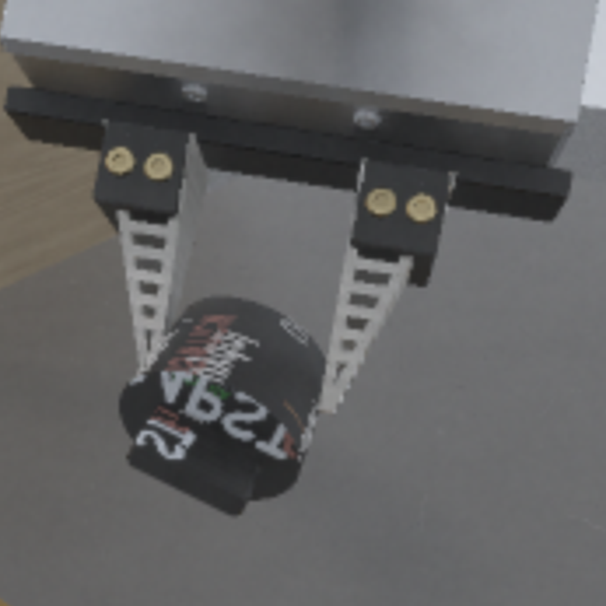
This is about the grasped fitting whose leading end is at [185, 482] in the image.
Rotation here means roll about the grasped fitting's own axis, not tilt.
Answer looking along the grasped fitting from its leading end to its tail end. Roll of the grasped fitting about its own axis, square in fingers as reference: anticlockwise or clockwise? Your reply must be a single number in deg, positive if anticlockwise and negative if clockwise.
-18
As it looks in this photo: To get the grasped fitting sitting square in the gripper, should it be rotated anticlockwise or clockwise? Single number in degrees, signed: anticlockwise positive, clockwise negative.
+18
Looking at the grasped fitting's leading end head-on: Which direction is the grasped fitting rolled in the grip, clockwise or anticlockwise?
clockwise
